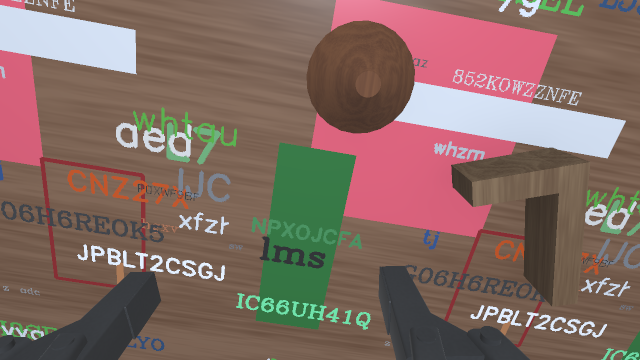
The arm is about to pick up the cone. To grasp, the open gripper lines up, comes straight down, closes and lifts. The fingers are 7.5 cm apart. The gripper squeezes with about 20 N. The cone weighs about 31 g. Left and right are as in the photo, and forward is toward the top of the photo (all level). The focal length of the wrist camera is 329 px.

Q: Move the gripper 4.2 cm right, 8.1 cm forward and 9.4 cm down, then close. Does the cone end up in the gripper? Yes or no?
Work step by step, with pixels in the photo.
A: Open fingertips: [297, 43] and [441, 38]
Their height above the table: 2.2 cm
Way in: clear.
The fingers overlap it by 0.3 cm from their tips.
They only catch its edge, so the first finger pushes it aside.
Answer: No

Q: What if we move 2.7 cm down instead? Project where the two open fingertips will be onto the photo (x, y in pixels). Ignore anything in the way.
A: [188, 245] and [368, 240]

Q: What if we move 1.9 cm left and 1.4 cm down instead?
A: [124, 262] and [321, 257]

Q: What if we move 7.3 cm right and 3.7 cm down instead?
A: [360, 234] and [532, 229]

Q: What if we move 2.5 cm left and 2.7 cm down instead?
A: [128, 244] and [307, 240]
